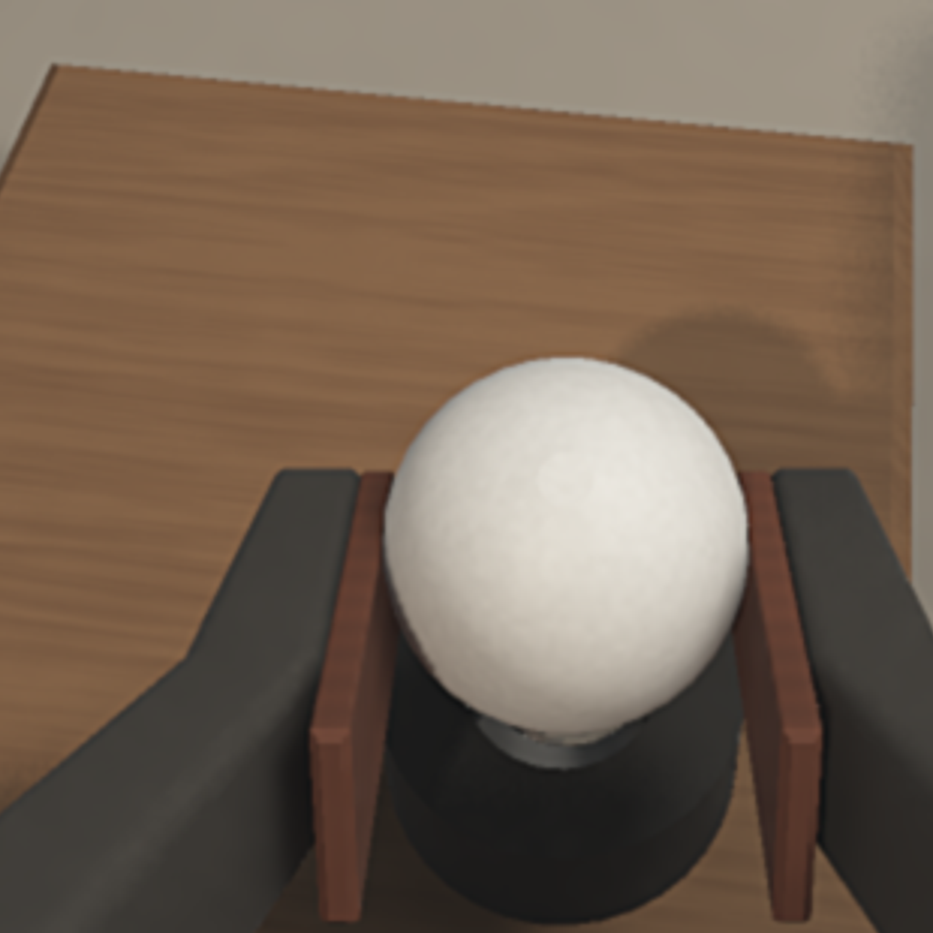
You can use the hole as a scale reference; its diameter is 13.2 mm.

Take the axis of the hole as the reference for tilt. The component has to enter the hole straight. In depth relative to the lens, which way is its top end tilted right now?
Toward the lens
